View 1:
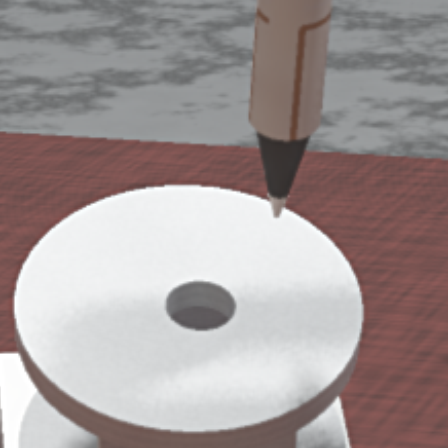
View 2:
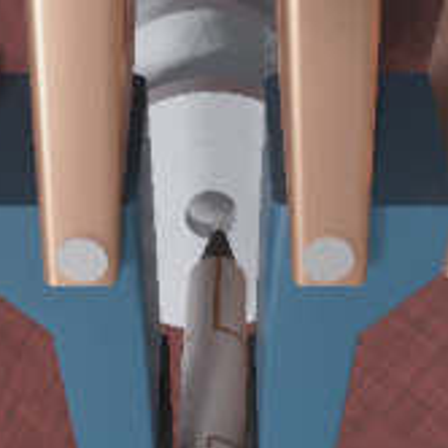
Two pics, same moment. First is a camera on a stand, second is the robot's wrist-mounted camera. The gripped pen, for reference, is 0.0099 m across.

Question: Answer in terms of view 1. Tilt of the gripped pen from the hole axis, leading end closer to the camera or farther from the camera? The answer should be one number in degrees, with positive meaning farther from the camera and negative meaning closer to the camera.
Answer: -4

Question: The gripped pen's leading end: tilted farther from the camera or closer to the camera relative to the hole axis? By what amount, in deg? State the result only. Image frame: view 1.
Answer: 4° closer

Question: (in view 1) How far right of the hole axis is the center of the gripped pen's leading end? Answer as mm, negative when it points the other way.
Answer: 10.0

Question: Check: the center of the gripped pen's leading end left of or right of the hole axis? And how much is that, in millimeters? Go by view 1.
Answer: 10.0 mm right
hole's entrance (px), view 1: (200, 305)
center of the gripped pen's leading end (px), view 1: (276, 216)
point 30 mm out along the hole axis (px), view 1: (208, 149)
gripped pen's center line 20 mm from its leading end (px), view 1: (286, 101)
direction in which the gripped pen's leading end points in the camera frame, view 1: [-0.04, 0.75, 0.66]
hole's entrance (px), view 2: (211, 215)
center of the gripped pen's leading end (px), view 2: (219, 223)
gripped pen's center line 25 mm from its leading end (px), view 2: (216, 312)
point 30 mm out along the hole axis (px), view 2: (217, 313)
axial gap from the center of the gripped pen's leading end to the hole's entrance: 18.0 mm
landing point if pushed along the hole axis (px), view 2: (215, 166)
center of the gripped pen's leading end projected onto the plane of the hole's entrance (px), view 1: (269, 307)

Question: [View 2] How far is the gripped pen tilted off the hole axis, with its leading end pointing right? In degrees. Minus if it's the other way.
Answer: 3

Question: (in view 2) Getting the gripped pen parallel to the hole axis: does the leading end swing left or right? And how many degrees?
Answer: 3° left
